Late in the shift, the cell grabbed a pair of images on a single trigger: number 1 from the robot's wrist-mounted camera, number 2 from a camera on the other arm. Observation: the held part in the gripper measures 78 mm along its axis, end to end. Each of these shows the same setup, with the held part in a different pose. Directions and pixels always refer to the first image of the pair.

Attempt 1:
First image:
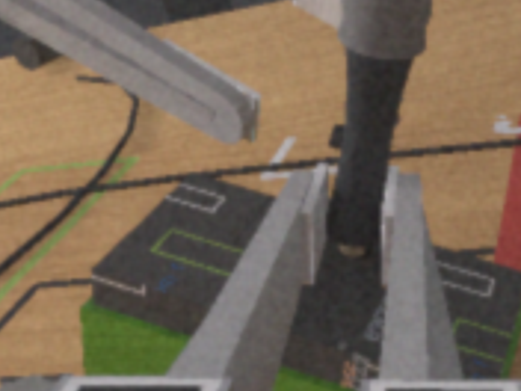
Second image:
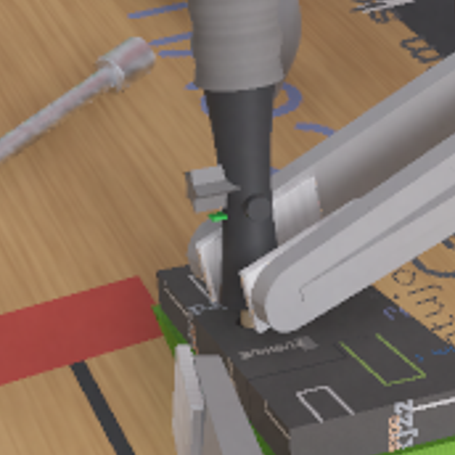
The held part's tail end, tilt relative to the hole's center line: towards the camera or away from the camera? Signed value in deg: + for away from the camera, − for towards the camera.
0
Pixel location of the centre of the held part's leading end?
(352, 248)
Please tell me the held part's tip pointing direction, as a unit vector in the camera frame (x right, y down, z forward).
[-0.18, 0.83, 0.52]
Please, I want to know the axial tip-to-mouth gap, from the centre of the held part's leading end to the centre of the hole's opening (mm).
0.2 mm

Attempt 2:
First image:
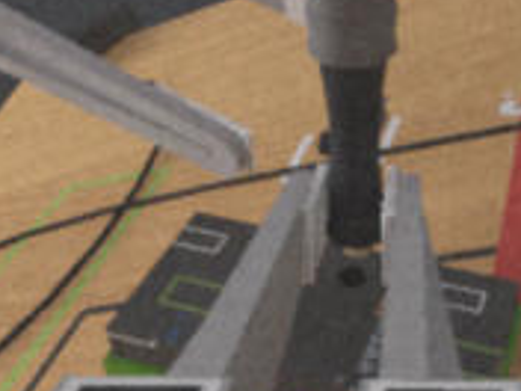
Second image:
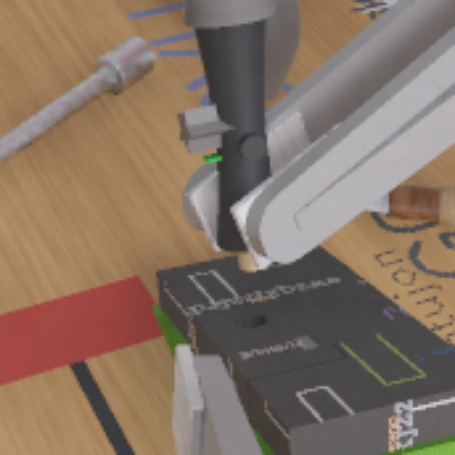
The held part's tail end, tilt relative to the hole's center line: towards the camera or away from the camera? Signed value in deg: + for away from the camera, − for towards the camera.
2
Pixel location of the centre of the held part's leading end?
(357, 248)
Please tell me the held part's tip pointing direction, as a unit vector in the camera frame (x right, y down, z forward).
[-0.05, 0.80, 0.59]
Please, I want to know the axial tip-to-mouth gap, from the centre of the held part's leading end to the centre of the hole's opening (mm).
10.6 mm

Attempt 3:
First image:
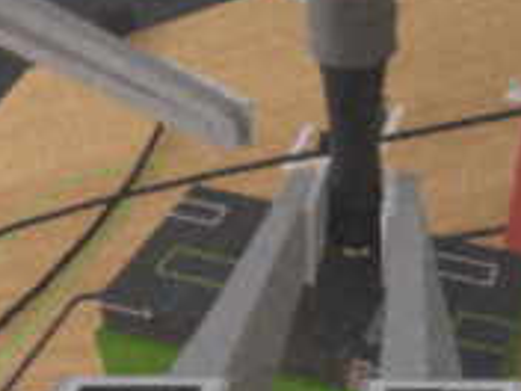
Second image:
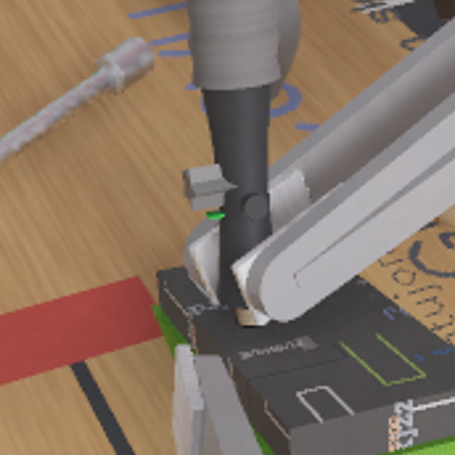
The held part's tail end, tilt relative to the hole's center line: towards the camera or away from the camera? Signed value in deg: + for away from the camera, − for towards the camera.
0
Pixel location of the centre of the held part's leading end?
(357, 248)
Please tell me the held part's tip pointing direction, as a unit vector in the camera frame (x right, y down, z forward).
[-0.05, 0.80, 0.59]
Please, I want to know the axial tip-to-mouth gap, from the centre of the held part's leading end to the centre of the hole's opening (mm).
0.2 mm

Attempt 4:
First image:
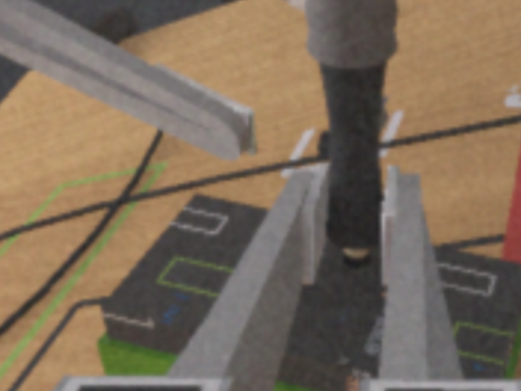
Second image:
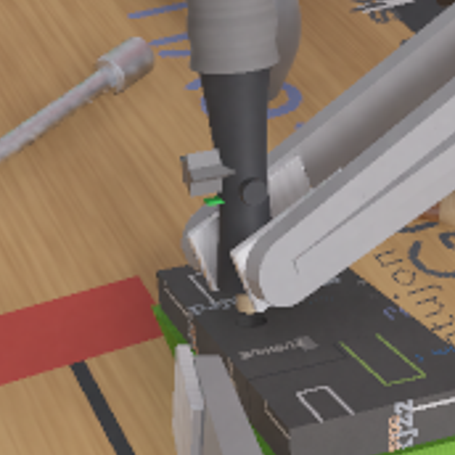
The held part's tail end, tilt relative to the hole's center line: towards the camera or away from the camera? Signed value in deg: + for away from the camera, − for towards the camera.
0
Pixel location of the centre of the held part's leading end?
(357, 248)
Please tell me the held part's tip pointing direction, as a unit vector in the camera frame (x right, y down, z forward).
[-0.05, 0.80, 0.59]
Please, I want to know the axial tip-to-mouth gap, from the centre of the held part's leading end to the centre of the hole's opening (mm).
2.9 mm

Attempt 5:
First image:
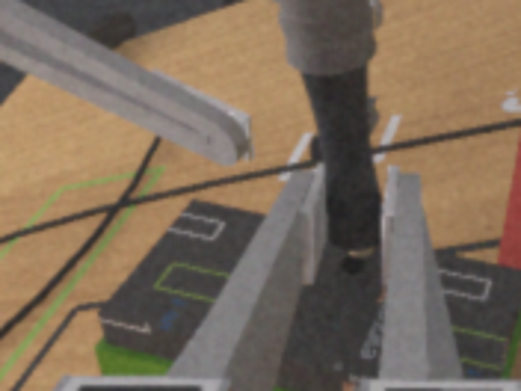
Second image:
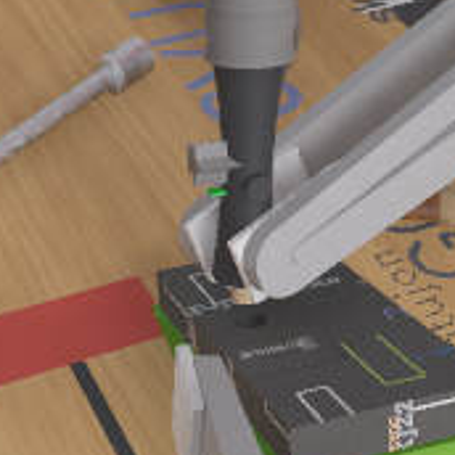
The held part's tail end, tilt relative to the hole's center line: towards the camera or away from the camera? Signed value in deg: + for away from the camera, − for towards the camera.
-1
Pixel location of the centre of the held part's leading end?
(361, 248)
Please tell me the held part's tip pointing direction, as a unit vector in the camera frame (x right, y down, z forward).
[0.04, 0.78, 0.62]
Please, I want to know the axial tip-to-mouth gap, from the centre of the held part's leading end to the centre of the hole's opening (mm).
4.4 mm

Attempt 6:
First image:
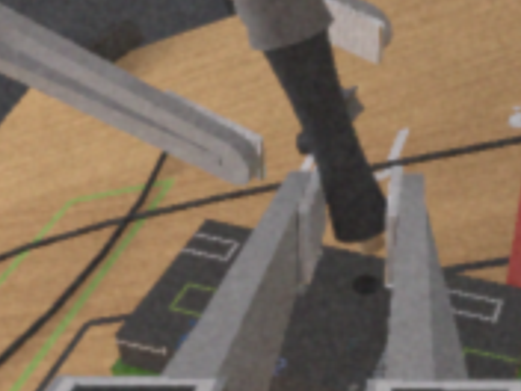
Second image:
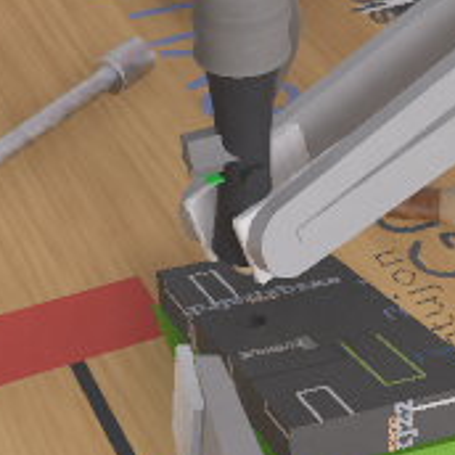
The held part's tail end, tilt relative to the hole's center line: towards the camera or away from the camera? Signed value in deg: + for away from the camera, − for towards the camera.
12
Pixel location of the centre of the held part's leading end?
(372, 247)
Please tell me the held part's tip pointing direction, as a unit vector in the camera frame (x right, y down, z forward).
[0.27, 0.86, 0.43]
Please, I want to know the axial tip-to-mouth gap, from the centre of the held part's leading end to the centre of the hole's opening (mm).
11.3 mm
